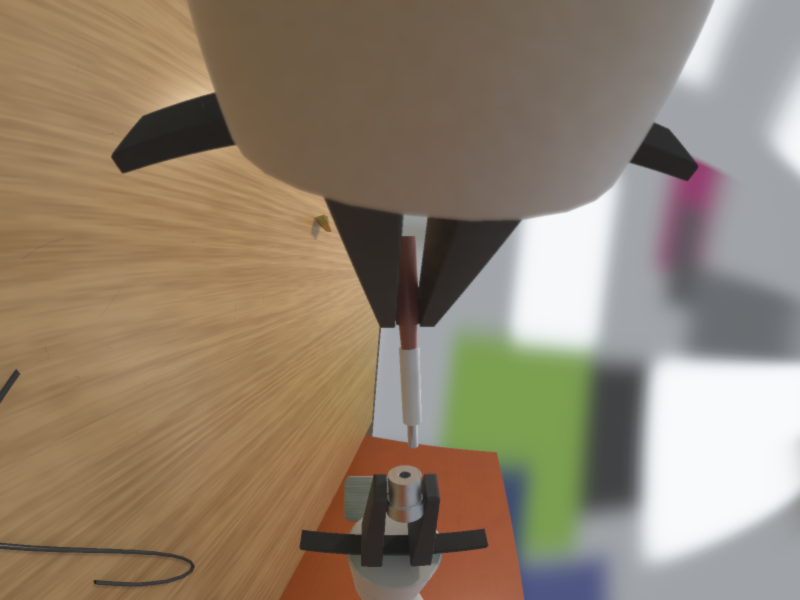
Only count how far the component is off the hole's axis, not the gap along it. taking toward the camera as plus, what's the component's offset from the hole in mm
-6.7 mm
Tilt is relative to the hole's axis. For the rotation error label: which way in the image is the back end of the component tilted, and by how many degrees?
Left, 2°
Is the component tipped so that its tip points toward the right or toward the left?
Its tip points toward the right.
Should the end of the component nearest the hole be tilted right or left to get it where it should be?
left
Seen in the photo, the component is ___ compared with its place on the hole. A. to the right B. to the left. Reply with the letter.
A
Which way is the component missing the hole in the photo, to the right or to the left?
It's missing it to the right.
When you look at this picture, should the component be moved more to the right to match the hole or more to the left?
left
